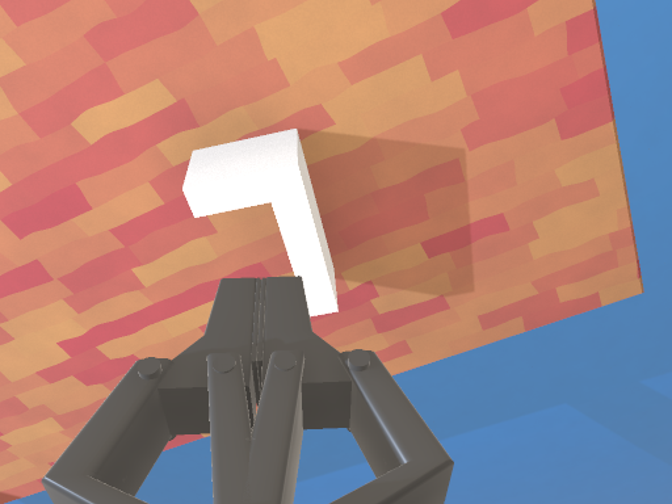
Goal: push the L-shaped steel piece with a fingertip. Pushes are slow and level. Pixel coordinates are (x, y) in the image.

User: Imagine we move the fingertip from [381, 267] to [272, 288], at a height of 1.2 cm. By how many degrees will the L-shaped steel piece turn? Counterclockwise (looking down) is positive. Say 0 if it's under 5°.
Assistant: -41

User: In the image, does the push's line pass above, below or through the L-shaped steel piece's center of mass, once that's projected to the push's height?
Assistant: Below it

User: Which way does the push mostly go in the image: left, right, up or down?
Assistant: left
